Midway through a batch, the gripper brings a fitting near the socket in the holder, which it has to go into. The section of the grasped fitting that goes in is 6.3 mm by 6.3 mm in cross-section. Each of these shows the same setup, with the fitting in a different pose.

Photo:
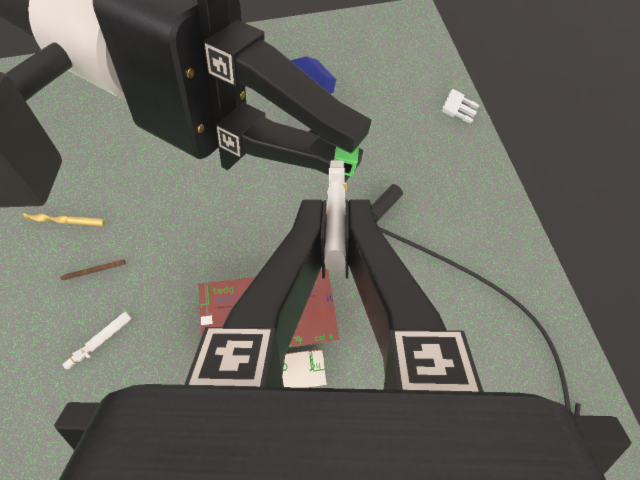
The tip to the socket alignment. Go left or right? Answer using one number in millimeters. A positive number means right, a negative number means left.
4
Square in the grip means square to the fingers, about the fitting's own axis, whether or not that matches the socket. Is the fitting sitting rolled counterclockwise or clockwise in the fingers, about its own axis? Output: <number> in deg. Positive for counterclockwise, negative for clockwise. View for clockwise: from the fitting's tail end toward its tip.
0
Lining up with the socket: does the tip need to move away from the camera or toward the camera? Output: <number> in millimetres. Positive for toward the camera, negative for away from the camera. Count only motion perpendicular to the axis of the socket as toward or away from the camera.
-2
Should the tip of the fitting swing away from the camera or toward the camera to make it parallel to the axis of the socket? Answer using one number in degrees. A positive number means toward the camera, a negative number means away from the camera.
20
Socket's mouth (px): (344, 167)

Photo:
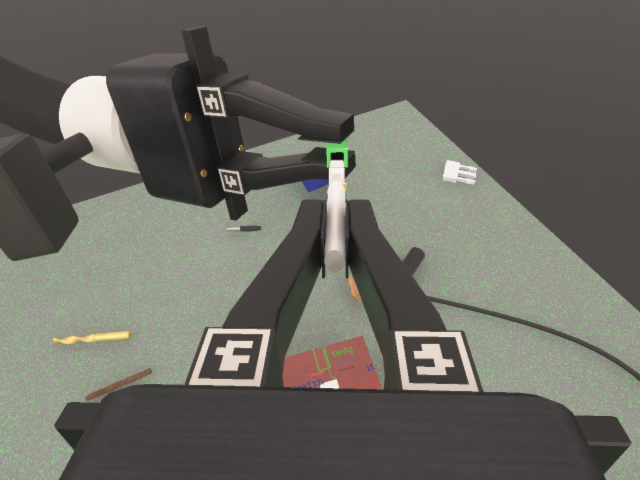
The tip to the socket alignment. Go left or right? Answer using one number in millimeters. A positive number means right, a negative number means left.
0
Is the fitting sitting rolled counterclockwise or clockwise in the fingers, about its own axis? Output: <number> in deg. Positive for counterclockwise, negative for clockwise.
0
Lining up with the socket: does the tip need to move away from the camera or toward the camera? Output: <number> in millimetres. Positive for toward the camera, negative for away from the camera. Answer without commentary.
0
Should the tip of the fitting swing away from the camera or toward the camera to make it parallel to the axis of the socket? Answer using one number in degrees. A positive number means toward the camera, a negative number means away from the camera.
0
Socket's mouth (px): (337, 158)

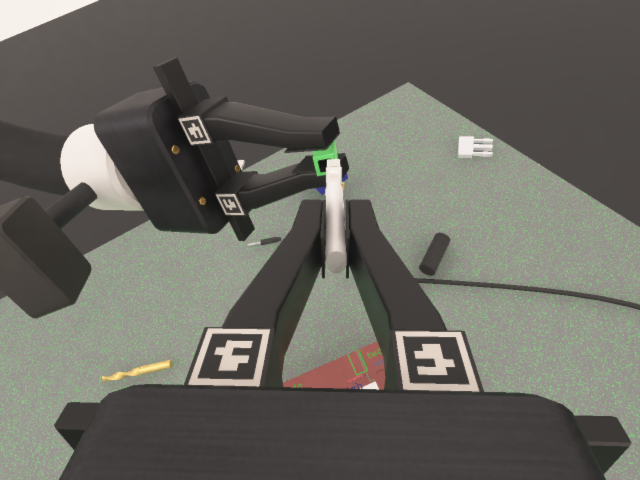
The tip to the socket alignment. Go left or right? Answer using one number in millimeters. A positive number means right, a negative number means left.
-4
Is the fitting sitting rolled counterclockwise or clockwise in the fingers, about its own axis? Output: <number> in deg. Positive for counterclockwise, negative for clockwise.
0
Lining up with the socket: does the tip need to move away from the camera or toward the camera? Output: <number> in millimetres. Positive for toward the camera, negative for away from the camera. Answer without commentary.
-1
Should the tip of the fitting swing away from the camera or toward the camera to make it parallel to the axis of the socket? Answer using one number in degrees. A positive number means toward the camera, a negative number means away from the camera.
0
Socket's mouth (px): (325, 165)

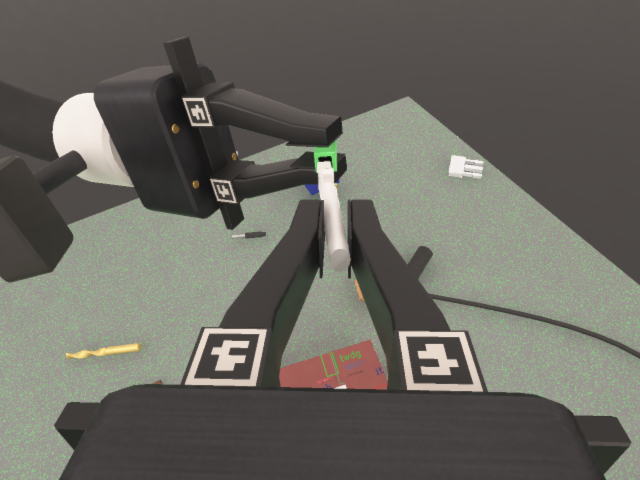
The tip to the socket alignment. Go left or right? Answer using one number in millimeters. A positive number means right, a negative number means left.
0
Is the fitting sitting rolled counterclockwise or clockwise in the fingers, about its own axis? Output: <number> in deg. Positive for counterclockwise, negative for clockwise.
0
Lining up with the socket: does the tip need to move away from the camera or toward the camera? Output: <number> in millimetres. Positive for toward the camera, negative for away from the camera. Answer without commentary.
1
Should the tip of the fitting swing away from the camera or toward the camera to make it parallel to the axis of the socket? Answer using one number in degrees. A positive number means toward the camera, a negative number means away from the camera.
1
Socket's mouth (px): (325, 162)

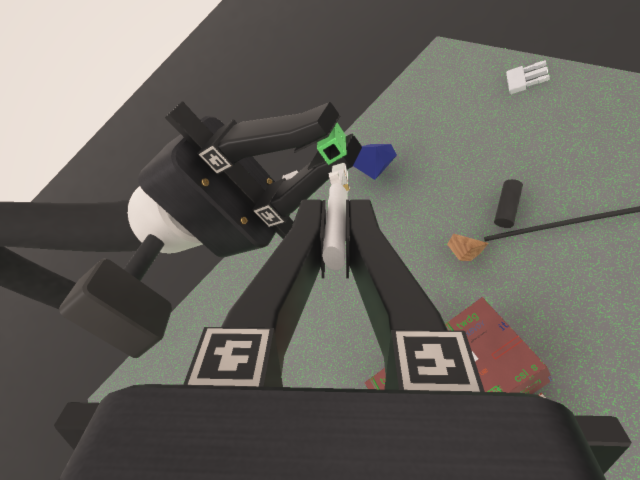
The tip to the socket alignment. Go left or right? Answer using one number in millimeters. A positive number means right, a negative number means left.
-4
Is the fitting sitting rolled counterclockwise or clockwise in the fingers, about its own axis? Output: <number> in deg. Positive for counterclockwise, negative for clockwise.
17
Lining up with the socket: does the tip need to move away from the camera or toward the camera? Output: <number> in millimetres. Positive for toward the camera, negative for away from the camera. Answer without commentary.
7
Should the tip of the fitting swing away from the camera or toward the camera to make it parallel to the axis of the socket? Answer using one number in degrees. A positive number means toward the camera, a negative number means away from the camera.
4
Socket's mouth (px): (331, 151)

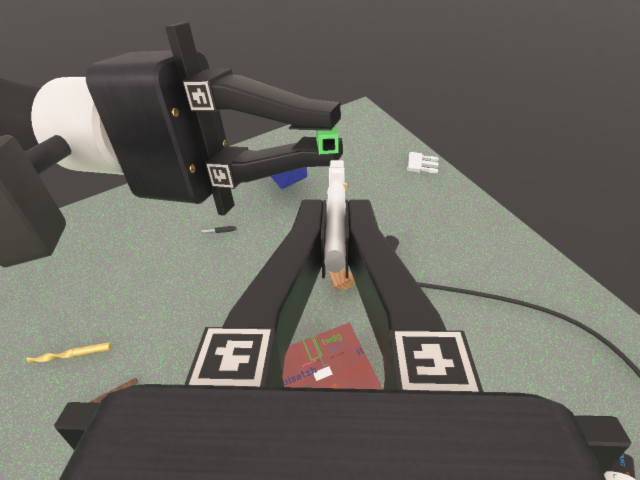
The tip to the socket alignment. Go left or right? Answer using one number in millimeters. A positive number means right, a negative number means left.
-1
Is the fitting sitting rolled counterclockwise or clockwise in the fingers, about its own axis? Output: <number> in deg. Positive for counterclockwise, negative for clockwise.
0
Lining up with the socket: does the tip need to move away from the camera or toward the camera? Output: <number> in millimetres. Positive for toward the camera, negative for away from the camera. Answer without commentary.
2
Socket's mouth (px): (328, 144)
